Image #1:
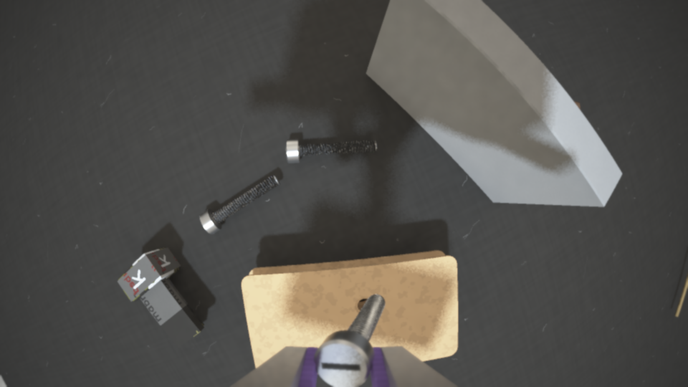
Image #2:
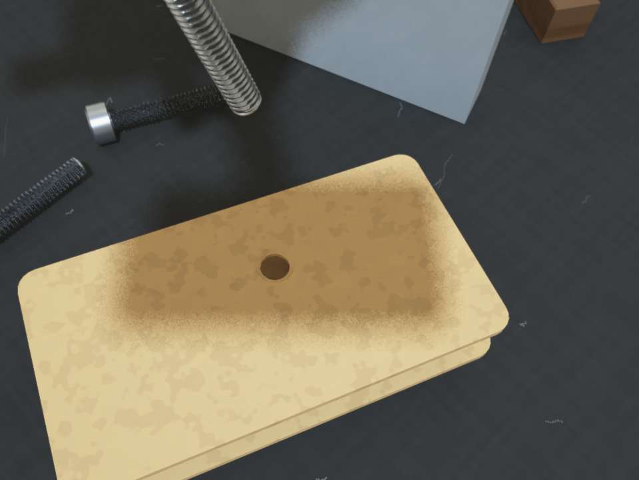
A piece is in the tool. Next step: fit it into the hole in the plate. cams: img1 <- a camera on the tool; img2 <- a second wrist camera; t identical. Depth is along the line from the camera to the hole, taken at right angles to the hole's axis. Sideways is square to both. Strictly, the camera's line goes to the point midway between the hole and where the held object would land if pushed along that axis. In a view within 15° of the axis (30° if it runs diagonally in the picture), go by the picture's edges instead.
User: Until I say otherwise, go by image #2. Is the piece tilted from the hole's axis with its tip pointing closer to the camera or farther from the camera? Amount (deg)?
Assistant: farther, 4 deg
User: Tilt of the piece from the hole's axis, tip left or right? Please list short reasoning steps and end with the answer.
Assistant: Tip at [246, 102]
20 mm back along its center line: [200, 22]
If it were straight, that would be at [239, 10]
The difference has a component of 40.0 px left
At about 6.72 px/mm, that's 40.0 / 6.72 = 6.0 mm
Its rear end leans asin(6.0 / 20) = 17° that way, so its tip points right
Answer: right
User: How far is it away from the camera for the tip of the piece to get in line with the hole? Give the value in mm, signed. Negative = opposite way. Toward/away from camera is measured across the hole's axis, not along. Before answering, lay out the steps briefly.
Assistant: Image #2: tip at [246, 102], hole at [274, 264]
Image #1: tip at [376, 302], hole at [365, 306]
Let g be the gap along the axis, d the offset away from image #2's camera, and s the offset to the right in image #2
s ≈ -3.9 mm
In image #2 it looks 28.7 mm out along the axis: 0.48 g + 0.88 d + 0.03 s = 28.7
In image #1 it looks 0.2 mm out along the axis: 0.35 g - 0.8 d + 0.49 s = 0.2
Solving: g = 36.0 mm, d = 13.1 mm
Answer: -13.1
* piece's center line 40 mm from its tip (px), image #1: [343, 362]
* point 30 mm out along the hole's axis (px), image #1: [375, 334]
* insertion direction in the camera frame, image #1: [-0.05, 0.01, 1.00]
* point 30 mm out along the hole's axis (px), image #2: [272, 183]
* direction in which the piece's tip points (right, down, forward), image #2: [0.25, 0.42, 0.88]
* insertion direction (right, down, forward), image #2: [-0.05, 0.51, 0.86]
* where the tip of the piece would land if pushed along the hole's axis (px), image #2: [254, 214]
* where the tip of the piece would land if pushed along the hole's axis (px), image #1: [363, 275]
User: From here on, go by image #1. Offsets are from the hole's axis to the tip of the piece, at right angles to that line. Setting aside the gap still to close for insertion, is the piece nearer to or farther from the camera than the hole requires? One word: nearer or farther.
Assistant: nearer
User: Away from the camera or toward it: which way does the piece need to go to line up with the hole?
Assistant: away
